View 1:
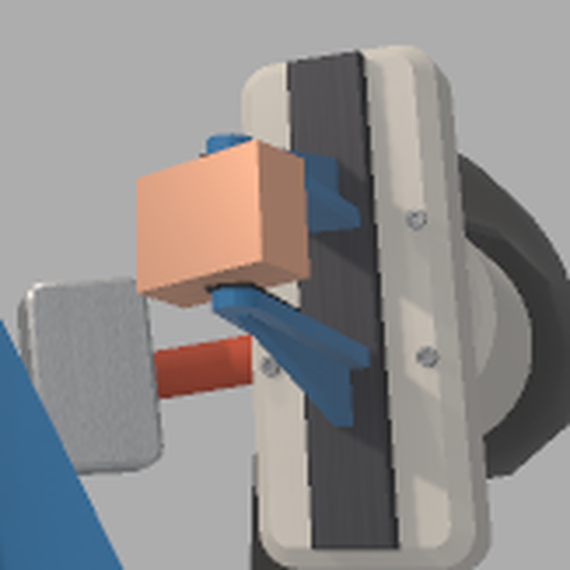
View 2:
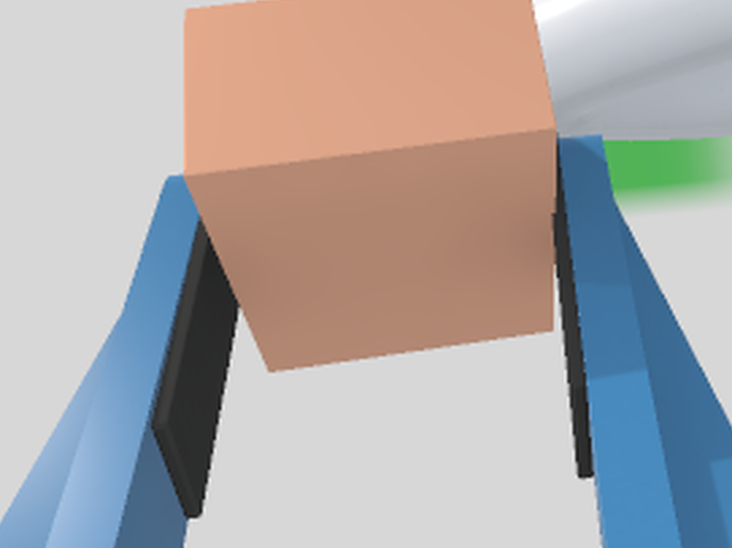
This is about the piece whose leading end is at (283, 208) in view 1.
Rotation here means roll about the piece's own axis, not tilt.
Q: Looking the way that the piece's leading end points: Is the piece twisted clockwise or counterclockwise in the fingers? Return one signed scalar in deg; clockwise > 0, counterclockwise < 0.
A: -4.1
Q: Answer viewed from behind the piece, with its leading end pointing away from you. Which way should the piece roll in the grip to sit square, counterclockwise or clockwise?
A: Clockwise
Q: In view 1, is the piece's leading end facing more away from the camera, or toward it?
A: Toward
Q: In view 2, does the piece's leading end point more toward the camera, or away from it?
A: Away
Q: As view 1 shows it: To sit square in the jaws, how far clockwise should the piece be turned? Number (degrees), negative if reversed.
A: -4.1
